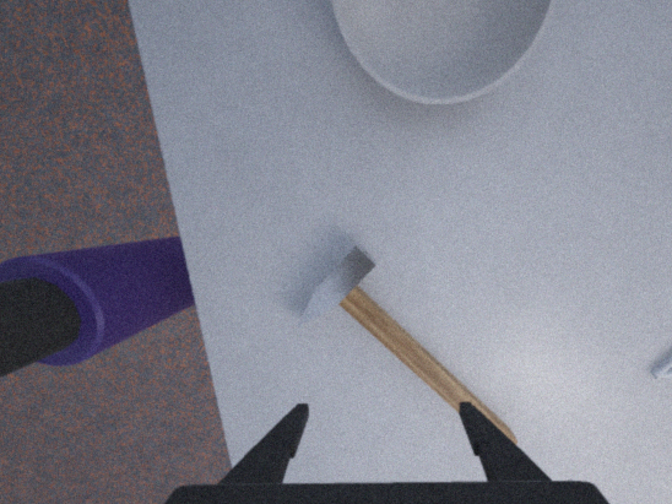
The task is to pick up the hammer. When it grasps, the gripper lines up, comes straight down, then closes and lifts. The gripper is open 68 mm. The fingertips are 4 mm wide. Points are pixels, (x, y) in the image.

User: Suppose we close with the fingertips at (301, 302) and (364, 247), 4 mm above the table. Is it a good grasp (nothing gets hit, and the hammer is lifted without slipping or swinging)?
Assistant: No.
